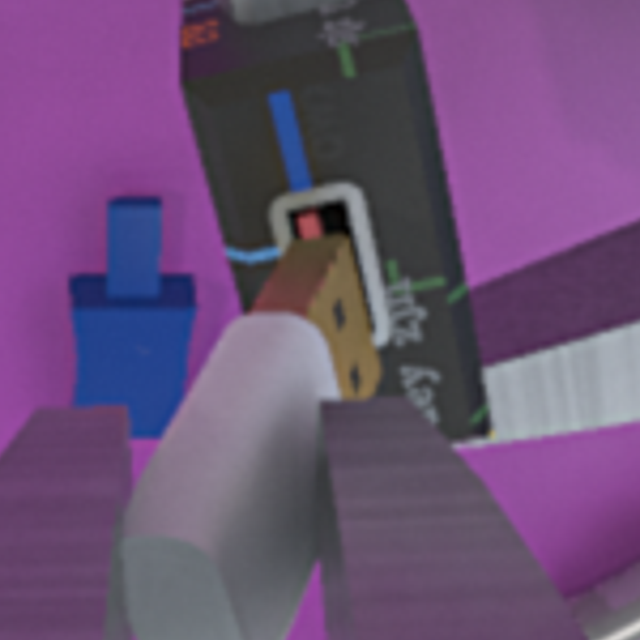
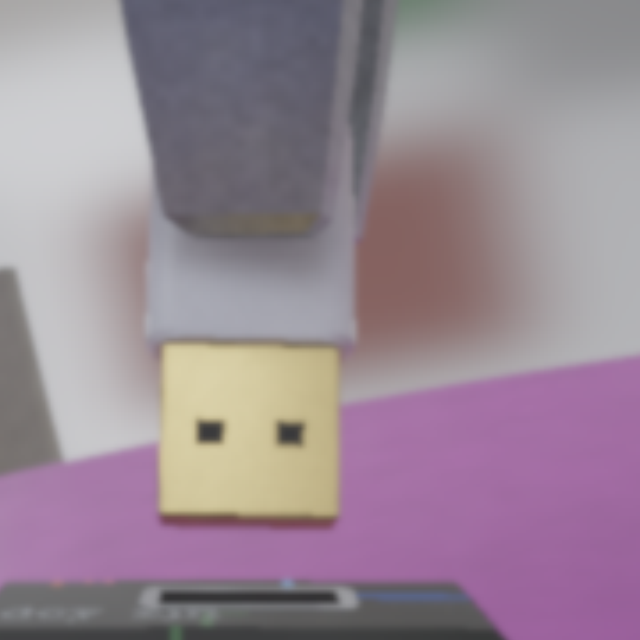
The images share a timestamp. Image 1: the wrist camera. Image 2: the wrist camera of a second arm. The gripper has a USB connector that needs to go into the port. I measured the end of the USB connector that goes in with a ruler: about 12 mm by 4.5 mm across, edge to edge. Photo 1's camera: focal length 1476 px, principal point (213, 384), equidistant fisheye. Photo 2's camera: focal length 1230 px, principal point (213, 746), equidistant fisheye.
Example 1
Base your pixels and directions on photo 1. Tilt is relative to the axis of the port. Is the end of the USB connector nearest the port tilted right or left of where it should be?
right
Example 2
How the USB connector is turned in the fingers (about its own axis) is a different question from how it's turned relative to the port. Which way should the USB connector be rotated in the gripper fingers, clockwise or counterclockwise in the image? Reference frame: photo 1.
Clockwise
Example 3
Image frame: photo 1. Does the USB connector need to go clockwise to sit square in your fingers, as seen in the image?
Yes
